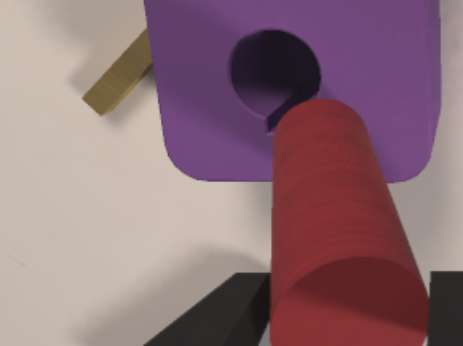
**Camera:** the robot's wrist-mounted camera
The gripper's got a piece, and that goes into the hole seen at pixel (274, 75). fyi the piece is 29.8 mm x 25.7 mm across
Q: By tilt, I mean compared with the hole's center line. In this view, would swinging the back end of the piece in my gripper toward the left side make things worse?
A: No
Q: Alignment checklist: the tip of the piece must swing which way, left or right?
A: right
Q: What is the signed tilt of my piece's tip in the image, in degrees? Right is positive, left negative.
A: -18°
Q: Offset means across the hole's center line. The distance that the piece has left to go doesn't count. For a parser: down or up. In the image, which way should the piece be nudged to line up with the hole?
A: up
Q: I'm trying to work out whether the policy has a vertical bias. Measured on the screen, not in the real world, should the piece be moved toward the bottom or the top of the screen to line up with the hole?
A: Top
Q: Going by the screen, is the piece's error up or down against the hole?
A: The error is down on the screen.
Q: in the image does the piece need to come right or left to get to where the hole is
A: left
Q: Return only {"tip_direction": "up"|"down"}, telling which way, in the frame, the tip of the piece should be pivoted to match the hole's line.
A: {"tip_direction": "down"}
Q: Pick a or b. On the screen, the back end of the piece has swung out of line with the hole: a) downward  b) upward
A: a
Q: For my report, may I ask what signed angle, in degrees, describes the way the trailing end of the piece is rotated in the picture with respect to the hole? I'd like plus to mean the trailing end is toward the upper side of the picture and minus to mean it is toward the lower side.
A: -4°
